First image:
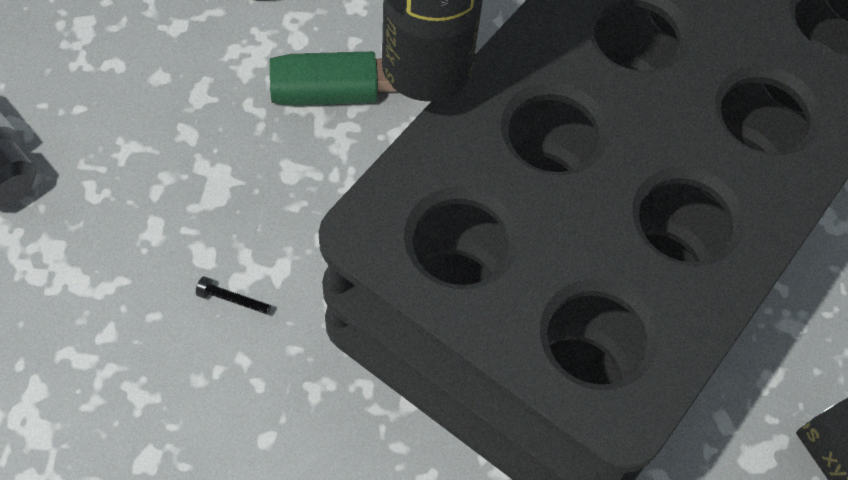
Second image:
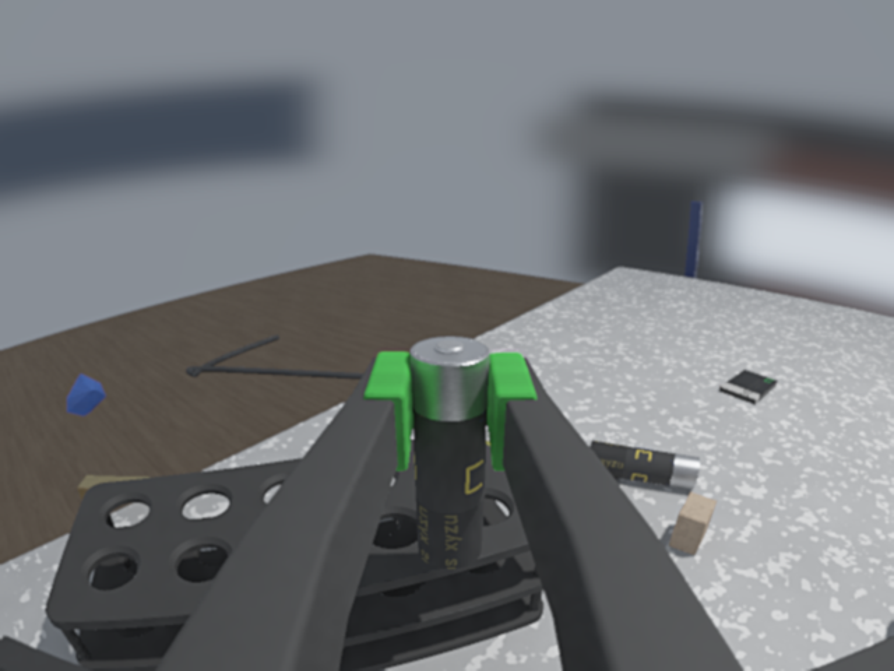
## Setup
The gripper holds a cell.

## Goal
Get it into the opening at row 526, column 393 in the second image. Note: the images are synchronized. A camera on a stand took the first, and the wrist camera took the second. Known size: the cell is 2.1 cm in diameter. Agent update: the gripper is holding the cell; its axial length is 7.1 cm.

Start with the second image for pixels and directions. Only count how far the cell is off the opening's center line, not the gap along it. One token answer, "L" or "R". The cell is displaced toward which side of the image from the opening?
R
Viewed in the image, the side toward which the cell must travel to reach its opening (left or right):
Left
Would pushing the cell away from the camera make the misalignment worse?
No
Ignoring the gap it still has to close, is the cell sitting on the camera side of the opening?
Yes
